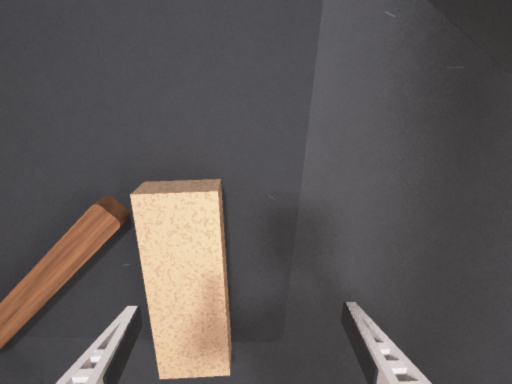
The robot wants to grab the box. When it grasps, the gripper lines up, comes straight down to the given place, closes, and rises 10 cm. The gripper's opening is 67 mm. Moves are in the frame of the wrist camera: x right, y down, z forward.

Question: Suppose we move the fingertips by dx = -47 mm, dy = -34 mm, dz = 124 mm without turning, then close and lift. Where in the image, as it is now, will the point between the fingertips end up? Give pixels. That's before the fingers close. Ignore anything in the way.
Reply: (186, 200)

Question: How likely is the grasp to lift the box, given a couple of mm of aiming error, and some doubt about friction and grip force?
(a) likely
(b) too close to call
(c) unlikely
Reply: b
